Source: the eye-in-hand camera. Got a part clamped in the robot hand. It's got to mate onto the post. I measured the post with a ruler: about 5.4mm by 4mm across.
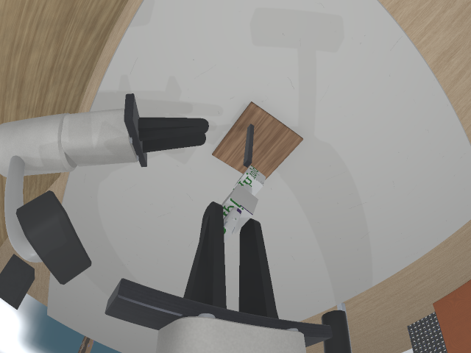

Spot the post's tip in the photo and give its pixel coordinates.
x=247, y=164
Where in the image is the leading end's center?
x=252, y=178
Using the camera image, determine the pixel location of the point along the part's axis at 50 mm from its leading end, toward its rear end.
x=236, y=208
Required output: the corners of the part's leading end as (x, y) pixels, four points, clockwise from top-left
x=250, y=164, x=266, y=177, x=253, y=192, x=237, y=180
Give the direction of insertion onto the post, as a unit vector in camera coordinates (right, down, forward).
[0.10, -0.57, 0.81]
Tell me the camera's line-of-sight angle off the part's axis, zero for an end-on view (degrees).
20.4°
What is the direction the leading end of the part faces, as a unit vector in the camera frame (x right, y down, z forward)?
[0.23, -0.30, 0.92]
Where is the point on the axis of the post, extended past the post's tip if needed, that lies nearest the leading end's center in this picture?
x=246, y=172
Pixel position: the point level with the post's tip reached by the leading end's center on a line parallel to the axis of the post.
x=252, y=170
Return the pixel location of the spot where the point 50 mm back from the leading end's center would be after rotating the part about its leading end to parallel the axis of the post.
x=248, y=231
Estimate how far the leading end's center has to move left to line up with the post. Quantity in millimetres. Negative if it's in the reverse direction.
4.1
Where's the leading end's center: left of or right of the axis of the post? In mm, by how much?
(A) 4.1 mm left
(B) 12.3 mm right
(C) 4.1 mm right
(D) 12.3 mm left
C
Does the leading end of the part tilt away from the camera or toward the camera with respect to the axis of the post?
away
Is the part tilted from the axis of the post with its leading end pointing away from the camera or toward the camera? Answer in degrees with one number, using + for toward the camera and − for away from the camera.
-16.6
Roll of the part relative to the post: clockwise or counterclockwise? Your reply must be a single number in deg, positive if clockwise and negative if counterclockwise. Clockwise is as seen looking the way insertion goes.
0.0
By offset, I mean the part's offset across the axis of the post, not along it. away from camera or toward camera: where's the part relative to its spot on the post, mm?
away from camera, 5.3 mm
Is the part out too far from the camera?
Yes
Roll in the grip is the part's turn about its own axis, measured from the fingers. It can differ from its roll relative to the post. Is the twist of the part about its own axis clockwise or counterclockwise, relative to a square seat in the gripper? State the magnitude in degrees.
clockwise, 2.7°
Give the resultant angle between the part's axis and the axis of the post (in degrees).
18.6°
